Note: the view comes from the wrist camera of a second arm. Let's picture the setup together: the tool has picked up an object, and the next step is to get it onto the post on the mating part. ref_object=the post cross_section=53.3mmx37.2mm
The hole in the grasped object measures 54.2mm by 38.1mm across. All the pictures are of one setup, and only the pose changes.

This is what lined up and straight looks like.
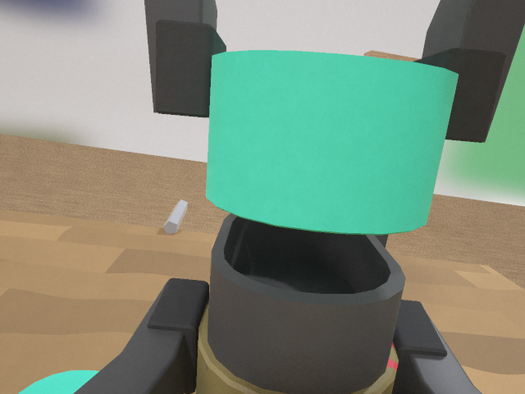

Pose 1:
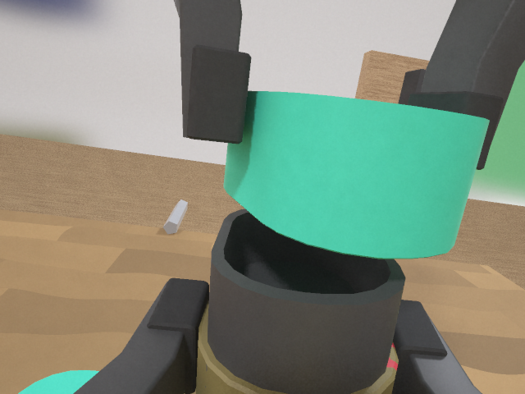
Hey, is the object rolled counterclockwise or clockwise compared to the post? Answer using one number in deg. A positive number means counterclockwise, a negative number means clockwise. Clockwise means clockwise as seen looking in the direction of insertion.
24.2

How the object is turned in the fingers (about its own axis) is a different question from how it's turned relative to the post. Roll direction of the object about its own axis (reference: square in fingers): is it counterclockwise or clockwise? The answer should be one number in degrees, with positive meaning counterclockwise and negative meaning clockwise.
11.4

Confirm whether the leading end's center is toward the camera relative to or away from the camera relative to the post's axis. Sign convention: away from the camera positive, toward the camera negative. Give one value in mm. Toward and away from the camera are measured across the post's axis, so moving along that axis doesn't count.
5
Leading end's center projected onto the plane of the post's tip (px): x=319, y=235
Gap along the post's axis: 7 mm

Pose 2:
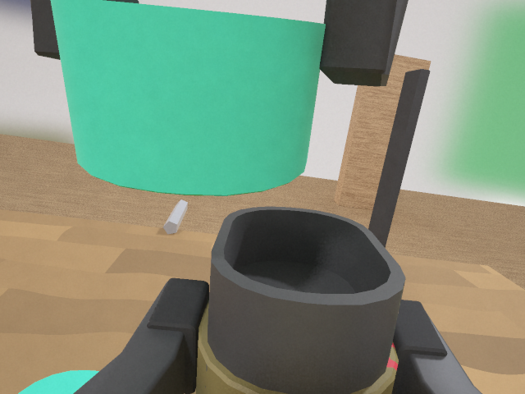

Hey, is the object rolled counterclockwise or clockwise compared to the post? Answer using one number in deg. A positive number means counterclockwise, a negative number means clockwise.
-0.5

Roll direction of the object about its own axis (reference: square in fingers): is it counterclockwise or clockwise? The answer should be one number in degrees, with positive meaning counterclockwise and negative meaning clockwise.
15.8

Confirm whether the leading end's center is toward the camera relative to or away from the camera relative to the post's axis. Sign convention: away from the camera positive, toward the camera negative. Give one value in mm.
1
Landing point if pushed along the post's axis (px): x=203, y=230
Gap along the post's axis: 21 mm

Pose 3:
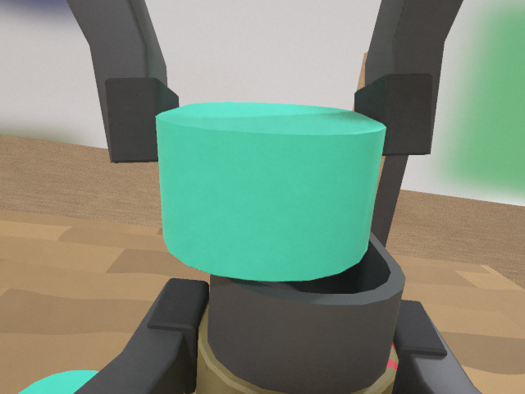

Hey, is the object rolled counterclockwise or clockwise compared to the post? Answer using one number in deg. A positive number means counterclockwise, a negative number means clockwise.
-1.3

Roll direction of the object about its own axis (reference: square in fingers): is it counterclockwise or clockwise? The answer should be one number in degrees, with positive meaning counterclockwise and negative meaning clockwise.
-5.1

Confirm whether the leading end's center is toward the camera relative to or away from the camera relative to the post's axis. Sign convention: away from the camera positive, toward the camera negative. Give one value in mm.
3
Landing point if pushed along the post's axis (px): x=265, y=231
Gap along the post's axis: 4 mm

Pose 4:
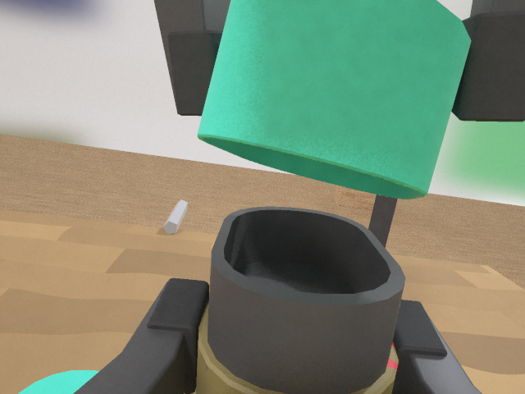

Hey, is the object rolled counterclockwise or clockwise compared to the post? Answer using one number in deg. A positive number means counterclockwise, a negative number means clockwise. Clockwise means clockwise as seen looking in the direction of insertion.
-17.5

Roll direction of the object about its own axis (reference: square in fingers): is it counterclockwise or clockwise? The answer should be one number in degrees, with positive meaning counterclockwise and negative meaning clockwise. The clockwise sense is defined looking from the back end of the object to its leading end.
2.1

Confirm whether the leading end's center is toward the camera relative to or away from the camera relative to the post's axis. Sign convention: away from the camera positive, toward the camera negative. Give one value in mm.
-3
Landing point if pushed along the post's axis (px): x=305, y=245
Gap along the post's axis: 16 mm

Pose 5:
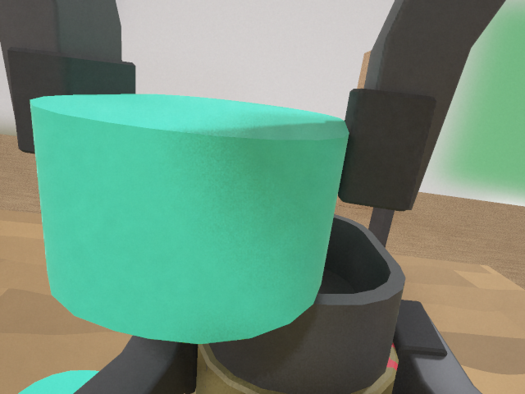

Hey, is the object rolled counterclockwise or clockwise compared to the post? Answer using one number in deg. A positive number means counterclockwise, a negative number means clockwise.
-9.6

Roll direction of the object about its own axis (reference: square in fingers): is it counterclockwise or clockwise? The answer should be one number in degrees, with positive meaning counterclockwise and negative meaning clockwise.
-0.7

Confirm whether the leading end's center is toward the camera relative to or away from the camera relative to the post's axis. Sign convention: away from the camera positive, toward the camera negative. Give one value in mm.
-13
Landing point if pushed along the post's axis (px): x=212, y=256
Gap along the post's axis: 4 mm

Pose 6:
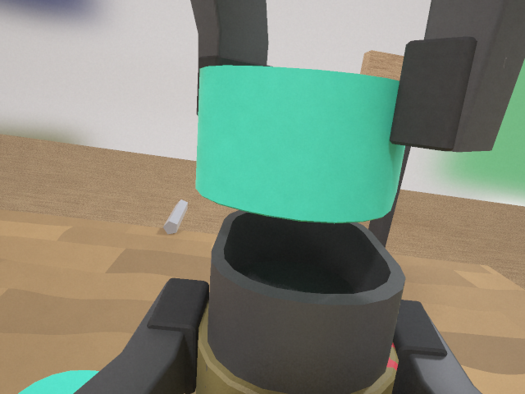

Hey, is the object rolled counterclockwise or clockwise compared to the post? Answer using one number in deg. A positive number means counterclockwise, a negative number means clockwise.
-22.8

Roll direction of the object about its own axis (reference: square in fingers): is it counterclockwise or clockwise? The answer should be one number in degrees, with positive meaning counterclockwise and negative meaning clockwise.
24.2

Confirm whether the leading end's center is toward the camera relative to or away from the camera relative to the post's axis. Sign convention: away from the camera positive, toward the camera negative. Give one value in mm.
8
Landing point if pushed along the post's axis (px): x=299, y=228
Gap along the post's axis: 11 mm

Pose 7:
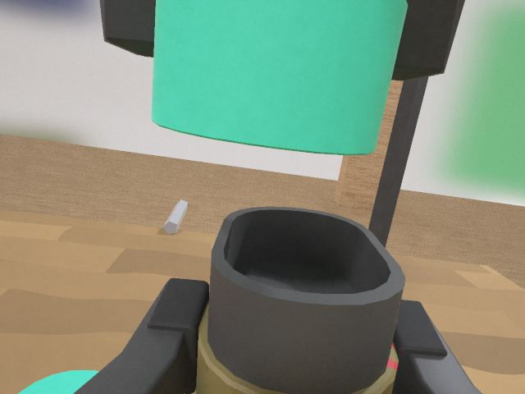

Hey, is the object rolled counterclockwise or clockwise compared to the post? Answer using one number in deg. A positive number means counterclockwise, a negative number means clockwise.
0.0

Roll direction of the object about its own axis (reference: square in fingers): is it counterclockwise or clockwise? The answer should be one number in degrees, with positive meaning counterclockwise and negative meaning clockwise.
0.0

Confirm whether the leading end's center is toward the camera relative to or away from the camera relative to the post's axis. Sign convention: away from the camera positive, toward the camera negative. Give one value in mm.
2
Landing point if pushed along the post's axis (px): x=256, y=232
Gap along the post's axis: 23 mm
